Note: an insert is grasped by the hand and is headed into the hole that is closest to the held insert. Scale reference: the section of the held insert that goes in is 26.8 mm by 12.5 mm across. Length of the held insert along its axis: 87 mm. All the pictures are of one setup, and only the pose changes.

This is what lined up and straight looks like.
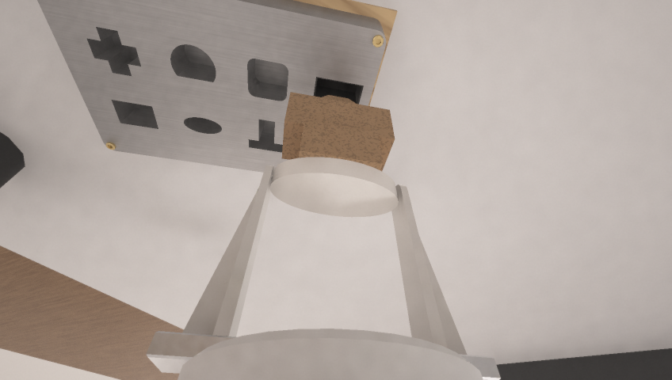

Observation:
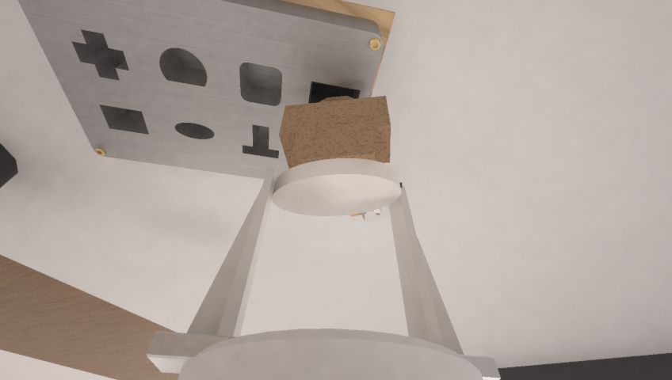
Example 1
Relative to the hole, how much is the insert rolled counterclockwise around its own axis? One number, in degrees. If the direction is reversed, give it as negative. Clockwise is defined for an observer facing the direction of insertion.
17.2

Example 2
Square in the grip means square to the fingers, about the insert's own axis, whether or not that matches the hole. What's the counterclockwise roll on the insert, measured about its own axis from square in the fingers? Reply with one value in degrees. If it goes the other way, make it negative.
17.2

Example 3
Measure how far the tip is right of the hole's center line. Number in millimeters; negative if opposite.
3

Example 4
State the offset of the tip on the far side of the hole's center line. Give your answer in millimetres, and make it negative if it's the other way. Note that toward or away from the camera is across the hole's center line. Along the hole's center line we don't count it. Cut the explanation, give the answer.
1

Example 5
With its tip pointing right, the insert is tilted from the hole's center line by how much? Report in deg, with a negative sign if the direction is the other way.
0.0
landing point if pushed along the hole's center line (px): [337, 100]

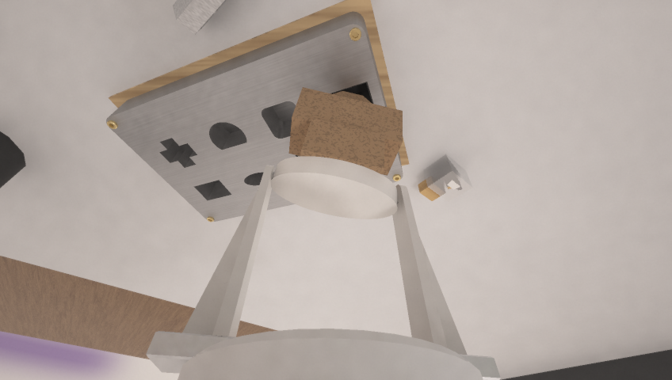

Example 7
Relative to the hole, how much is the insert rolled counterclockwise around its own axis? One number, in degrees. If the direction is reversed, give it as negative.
-30.5

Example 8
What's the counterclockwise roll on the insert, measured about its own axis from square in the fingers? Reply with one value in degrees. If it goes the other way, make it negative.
0.2

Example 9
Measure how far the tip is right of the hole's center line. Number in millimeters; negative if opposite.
3

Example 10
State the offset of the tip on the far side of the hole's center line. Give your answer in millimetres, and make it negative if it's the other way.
-4

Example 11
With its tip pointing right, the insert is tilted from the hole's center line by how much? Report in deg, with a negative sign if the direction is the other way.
5.0
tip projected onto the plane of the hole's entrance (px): [351, 95]

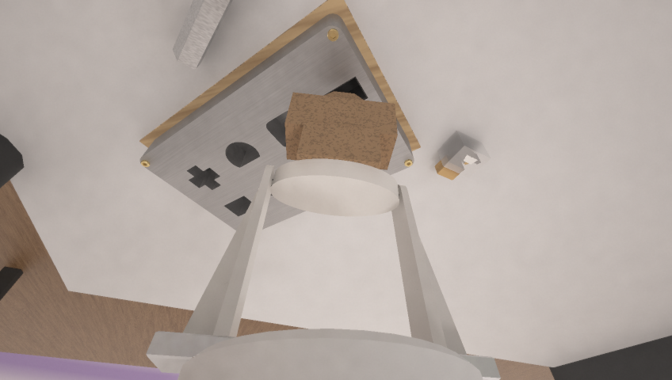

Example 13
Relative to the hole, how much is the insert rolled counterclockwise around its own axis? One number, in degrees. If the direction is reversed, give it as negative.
-37.3

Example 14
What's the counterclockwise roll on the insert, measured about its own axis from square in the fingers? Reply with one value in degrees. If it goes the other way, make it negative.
5.6

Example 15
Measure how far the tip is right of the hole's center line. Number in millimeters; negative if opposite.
1

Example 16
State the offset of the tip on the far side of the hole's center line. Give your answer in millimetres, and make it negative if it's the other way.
-7

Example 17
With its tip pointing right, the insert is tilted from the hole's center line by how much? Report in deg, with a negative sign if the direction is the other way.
3.1
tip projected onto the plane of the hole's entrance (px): [343, 89]

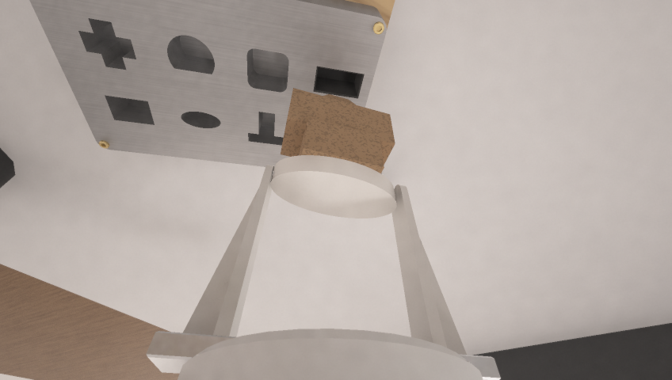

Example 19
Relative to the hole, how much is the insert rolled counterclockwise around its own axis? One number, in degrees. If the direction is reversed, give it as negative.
-5.4

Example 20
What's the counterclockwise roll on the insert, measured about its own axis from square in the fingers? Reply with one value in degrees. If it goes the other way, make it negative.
-5.4

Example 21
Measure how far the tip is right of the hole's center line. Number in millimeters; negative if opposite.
-2

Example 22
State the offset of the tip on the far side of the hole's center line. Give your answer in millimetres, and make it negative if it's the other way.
5

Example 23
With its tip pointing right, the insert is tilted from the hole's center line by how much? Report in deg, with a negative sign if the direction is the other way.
3.2
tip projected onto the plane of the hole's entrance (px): [336, 90]

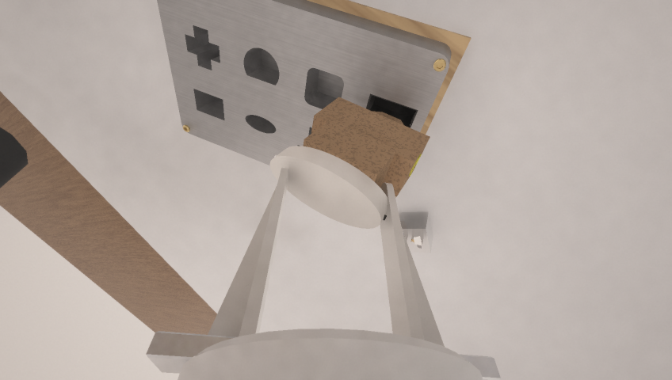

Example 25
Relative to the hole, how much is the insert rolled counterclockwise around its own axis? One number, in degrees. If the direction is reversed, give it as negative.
0.0

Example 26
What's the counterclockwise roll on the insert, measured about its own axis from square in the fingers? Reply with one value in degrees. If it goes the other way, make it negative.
-0.3

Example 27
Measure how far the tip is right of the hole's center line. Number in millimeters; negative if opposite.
2

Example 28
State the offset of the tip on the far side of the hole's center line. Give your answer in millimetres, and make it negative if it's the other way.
2

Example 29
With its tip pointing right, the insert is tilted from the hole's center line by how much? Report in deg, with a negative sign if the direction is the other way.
8.8
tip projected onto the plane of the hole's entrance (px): [390, 118]

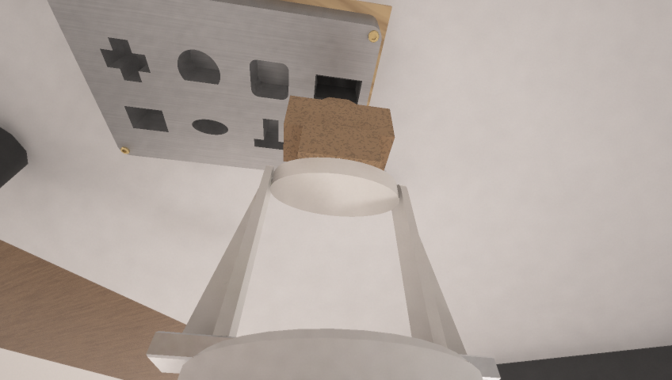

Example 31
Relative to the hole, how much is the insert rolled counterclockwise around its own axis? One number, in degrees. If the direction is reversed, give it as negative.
0.0

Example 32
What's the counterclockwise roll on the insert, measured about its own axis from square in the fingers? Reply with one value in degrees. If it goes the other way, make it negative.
2.9

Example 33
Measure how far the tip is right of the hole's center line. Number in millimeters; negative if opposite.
1

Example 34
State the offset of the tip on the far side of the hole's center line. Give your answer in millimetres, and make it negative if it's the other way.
1

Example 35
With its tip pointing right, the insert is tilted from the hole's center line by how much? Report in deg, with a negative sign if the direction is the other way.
0.2
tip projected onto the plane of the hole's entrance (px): [338, 90]

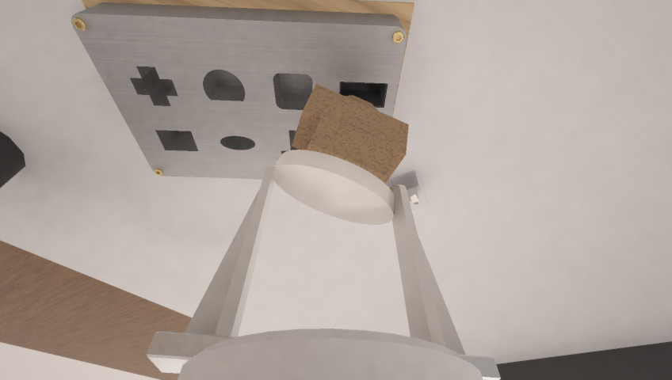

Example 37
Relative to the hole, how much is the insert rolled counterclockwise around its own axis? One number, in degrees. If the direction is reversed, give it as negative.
-17.9

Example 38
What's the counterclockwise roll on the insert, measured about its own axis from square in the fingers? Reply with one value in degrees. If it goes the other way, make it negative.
-9.1

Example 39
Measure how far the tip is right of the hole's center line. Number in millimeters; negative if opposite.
-2

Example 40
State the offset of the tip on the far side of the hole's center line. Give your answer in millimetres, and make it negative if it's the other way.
-1

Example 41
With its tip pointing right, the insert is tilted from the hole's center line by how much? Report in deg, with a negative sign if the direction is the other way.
10.3
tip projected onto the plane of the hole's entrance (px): [359, 94]
